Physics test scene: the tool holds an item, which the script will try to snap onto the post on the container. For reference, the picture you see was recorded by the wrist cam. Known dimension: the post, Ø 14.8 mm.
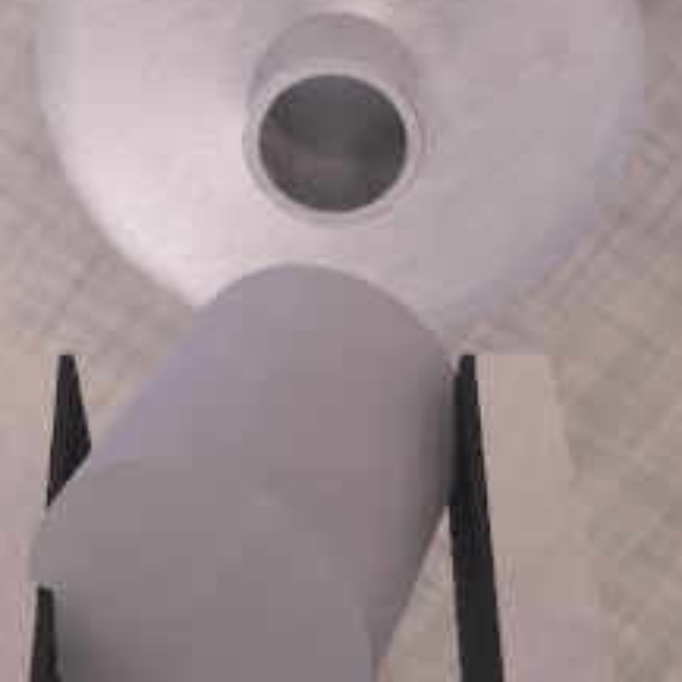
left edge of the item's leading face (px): (184, 366)
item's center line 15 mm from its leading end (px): (244, 536)
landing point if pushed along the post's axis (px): (332, 229)
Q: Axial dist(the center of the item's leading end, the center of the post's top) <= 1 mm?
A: no
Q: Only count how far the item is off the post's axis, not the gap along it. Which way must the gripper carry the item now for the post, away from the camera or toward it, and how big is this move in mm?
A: Toward the camera, 7.5 mm.
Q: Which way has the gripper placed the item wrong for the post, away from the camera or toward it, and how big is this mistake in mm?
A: Away from the camera, 7.5 mm.
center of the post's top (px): (332, 144)
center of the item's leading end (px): (322, 400)
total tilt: 16 degrees
